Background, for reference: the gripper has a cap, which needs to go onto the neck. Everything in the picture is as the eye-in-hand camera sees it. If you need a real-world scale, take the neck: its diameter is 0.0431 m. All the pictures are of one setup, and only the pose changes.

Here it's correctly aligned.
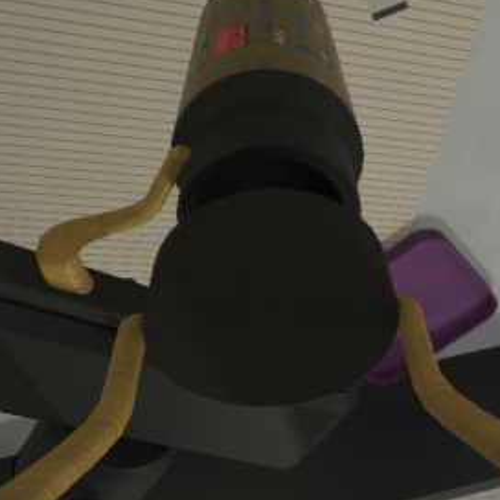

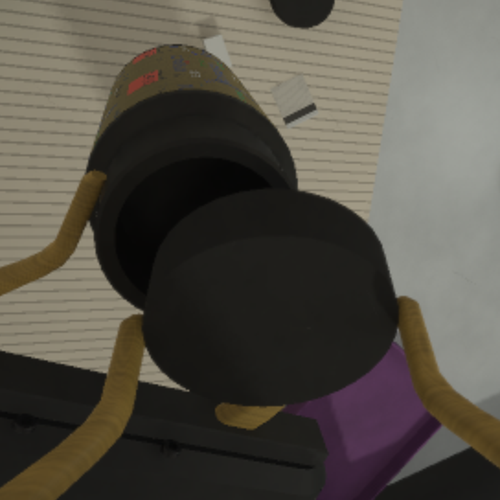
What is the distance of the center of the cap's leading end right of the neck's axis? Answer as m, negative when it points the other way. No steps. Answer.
+0.0108
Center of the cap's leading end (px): (272, 281)
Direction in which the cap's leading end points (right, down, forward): [-0.11, -0.59, 0.80]

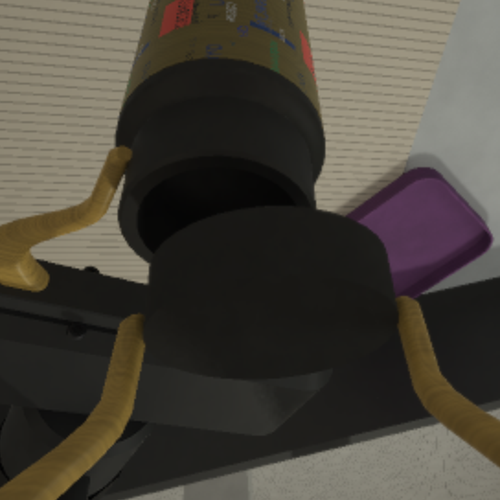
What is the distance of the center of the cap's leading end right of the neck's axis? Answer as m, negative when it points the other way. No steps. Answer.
+0.0107
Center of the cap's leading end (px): (271, 273)
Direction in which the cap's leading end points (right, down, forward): [-0.11, -0.80, 0.59]

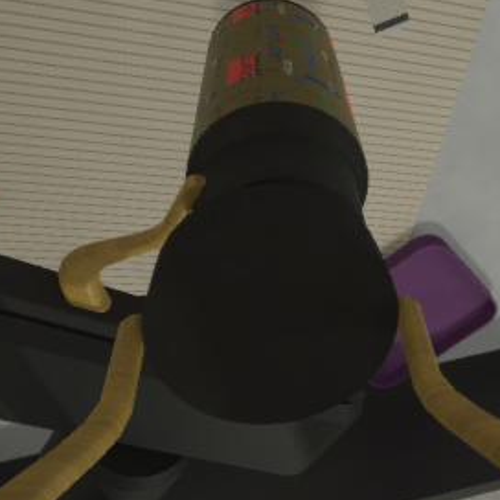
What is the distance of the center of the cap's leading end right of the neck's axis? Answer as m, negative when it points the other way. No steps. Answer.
-0.0027
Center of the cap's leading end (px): (271, 288)
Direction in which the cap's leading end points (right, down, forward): [-0.15, -0.40, 0.90]

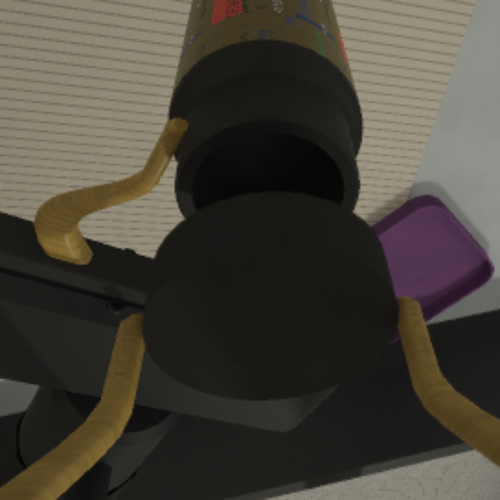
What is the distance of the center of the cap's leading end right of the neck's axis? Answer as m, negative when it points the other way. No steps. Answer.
0.0000
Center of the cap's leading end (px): (272, 279)
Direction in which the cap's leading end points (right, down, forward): [-0.12, -0.65, 0.75]

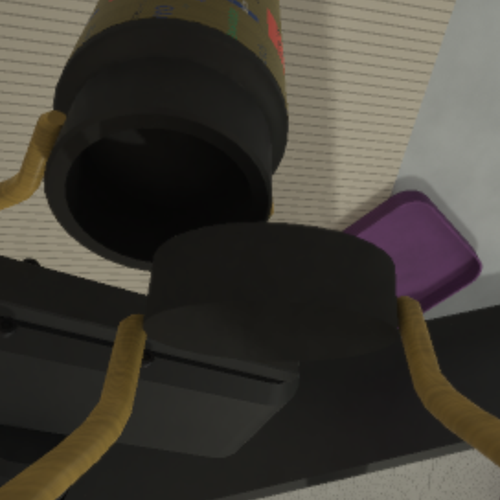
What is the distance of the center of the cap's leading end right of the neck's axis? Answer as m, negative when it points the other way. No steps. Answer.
+0.0231
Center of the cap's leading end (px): (276, 270)
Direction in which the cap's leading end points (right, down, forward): [0.01, -0.89, 0.46]

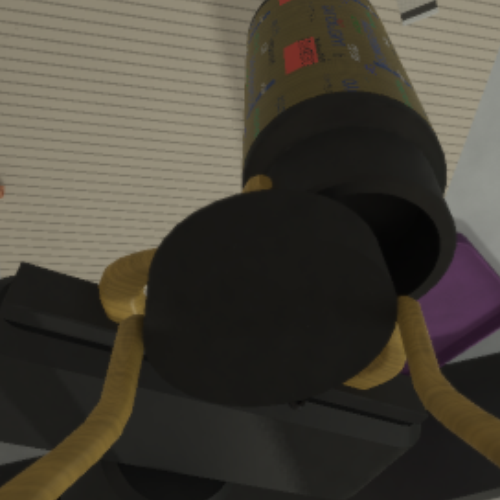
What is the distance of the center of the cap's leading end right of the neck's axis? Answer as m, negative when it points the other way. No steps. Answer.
-0.0196
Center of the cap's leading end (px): (269, 281)
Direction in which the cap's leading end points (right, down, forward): [-0.19, -0.60, 0.78]
